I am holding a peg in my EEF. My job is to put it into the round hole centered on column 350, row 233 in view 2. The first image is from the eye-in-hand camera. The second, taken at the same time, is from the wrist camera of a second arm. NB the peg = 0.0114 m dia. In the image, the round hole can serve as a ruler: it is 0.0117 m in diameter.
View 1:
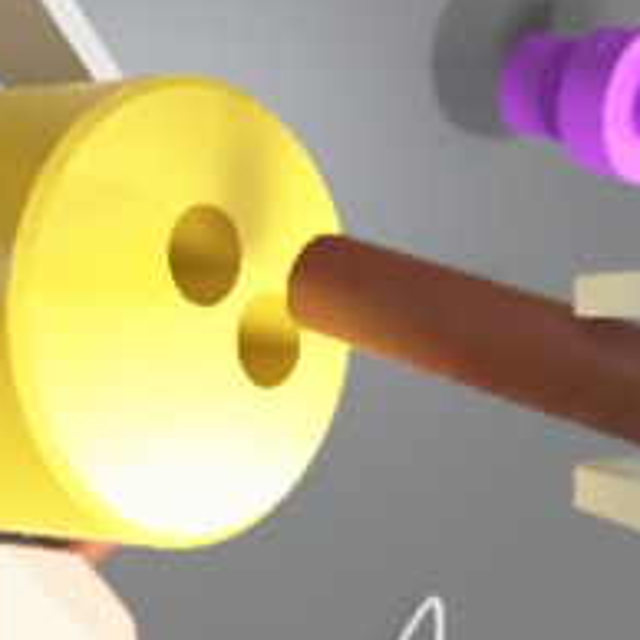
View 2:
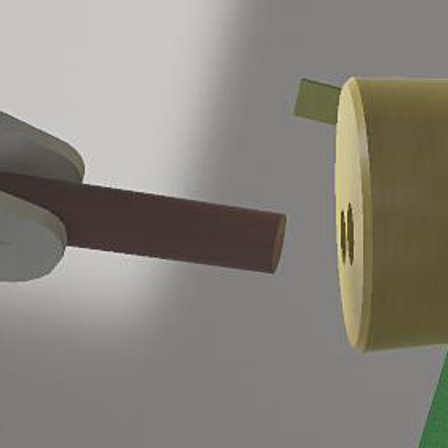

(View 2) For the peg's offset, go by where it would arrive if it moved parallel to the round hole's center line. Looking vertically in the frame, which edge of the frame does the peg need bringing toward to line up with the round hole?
The top edge
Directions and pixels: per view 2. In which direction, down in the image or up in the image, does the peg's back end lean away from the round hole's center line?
Up
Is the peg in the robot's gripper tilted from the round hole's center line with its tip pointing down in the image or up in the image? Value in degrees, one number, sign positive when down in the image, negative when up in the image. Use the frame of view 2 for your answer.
12
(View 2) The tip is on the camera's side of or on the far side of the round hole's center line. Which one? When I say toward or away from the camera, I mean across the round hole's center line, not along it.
Far side
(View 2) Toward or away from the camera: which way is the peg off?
Away from the camera
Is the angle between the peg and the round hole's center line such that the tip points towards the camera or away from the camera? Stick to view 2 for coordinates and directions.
Towards
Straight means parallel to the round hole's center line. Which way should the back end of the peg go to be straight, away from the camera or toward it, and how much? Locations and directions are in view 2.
Toward the camera, 8 degrees.
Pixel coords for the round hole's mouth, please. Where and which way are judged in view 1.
[205, 255]
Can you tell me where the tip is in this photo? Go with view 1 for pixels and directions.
[321, 281]
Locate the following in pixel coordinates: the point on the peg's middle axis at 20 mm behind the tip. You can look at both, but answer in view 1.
[465, 328]
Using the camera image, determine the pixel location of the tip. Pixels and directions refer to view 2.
[279, 243]
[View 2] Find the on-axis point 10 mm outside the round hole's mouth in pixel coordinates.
[293, 236]
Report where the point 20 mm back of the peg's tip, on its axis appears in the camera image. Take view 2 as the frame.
[165, 227]
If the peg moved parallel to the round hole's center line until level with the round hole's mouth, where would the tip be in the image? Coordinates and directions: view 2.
[347, 239]
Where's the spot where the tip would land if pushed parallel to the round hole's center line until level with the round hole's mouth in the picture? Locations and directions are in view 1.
[234, 282]
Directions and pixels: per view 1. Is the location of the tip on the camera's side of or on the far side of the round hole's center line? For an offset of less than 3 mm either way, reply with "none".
Far side
